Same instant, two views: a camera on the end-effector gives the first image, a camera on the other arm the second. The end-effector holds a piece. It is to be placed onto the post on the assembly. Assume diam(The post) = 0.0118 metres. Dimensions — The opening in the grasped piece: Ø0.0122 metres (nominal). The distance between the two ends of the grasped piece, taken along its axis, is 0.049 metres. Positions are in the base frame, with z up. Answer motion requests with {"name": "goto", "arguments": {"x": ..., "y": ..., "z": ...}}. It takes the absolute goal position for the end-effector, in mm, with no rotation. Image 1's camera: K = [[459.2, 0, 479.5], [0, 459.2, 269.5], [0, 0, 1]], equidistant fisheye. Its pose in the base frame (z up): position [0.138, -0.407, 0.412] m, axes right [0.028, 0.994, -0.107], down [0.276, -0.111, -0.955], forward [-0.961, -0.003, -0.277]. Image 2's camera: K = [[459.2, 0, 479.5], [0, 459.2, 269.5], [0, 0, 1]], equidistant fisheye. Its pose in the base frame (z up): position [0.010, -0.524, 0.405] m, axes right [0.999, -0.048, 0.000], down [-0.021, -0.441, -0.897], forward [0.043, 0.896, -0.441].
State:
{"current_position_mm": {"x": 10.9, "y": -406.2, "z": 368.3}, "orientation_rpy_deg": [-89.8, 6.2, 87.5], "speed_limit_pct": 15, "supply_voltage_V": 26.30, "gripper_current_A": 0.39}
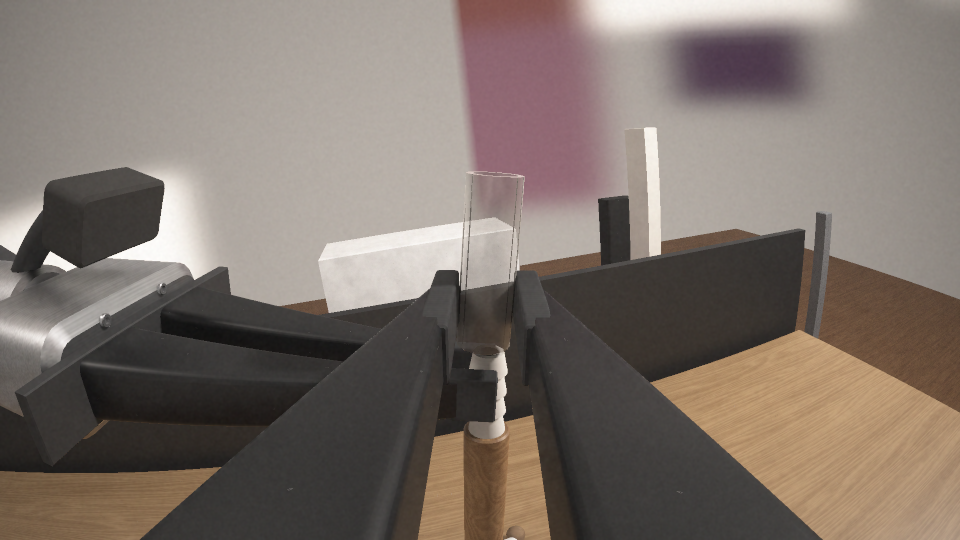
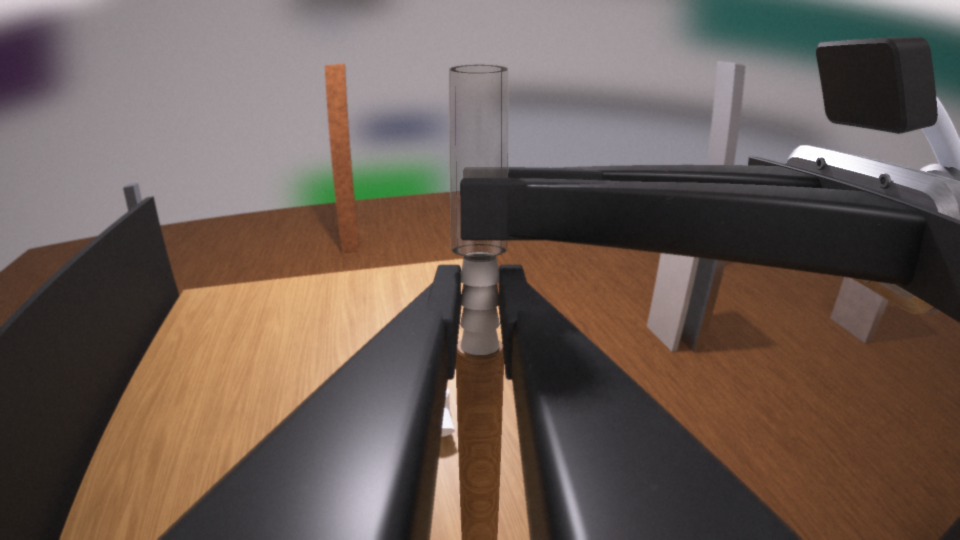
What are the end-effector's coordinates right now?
{"x": 10.9, "y": -406.2, "z": 368.3}

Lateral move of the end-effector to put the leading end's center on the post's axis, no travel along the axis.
{"name": "goto", "arguments": {"x": 11.2, "y": -404.6, "z": 368.1}}

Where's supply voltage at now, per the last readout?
26.30 V
